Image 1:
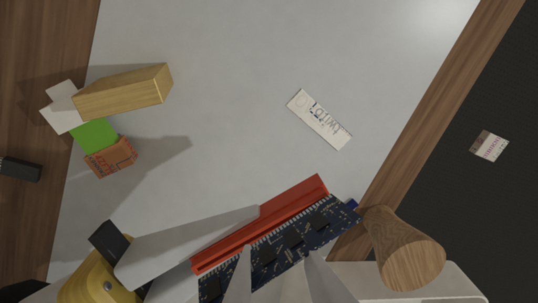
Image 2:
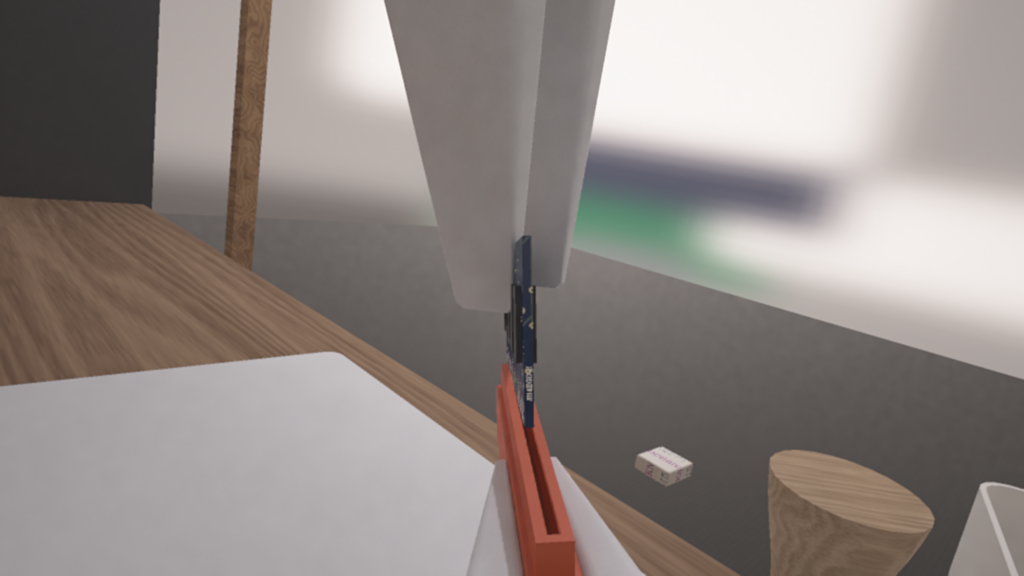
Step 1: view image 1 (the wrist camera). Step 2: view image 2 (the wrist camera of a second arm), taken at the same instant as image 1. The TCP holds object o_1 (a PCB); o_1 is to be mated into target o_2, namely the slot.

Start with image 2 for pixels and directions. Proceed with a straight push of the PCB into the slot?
No. Tilt the PCB's back end 11° to the near side, pivoting on its leading end. Move the PCB 2.4 mm right and 4.8 mm to the near side. Then guide it straight in.

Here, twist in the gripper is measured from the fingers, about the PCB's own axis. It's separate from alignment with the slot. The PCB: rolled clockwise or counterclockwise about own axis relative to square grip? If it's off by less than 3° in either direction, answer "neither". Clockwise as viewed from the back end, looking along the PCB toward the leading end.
Counterclockwise

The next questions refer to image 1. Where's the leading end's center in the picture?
(267, 236)

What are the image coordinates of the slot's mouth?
(259, 235)

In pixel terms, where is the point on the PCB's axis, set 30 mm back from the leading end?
(283, 268)

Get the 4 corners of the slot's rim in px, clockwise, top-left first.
(198, 267), (321, 198), (323, 201), (200, 270)

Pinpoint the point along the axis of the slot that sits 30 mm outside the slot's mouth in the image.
(262, 271)

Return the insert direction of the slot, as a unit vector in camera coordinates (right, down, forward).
[-0.07, -0.28, 0.96]

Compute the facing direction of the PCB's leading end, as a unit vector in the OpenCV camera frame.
[-0.24, -0.19, 0.95]

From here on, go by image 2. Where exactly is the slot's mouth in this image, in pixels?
(527, 425)

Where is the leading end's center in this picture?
(516, 383)

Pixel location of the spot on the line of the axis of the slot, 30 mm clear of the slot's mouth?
(526, 295)

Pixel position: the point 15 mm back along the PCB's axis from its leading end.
(515, 318)

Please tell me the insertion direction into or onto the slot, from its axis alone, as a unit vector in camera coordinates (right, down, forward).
[0.01, 0.98, 0.21]

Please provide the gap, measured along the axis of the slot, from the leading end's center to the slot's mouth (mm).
8.1 mm

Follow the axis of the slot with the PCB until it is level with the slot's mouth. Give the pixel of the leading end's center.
(516, 416)

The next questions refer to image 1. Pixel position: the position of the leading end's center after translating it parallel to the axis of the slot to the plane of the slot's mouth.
(266, 228)
